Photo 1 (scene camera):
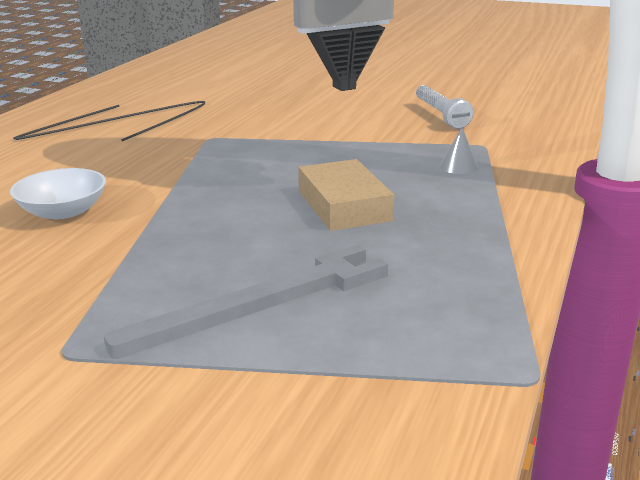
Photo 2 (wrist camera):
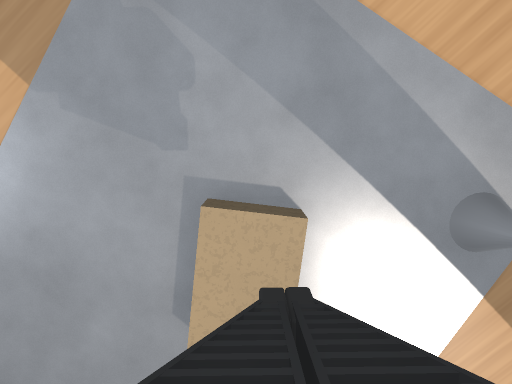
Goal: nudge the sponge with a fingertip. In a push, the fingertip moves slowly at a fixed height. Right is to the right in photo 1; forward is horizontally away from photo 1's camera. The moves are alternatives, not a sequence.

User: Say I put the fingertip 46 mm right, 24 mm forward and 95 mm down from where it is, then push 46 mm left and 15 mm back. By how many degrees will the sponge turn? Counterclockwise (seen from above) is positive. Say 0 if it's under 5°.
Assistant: 21

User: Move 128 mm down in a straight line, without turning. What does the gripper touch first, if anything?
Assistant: The sponge

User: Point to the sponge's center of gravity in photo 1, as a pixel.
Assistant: (344, 192)

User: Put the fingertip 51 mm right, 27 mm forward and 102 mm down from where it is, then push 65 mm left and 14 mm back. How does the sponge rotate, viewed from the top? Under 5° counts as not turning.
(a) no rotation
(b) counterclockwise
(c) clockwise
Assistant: b

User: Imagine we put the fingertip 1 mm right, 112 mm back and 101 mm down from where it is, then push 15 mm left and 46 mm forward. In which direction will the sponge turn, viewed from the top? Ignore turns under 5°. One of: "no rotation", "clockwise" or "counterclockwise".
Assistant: clockwise

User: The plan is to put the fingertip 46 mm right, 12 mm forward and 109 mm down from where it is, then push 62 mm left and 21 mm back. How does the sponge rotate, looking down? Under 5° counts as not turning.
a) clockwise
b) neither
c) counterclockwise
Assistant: c

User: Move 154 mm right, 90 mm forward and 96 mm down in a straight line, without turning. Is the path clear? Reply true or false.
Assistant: false

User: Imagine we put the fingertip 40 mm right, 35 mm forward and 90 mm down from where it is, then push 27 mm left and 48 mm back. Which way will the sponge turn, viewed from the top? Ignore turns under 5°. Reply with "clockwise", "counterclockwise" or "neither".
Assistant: counterclockwise

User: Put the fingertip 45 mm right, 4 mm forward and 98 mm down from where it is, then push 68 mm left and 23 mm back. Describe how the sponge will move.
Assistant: It slides, and turns counterclockwise by about 45° (seen from above).
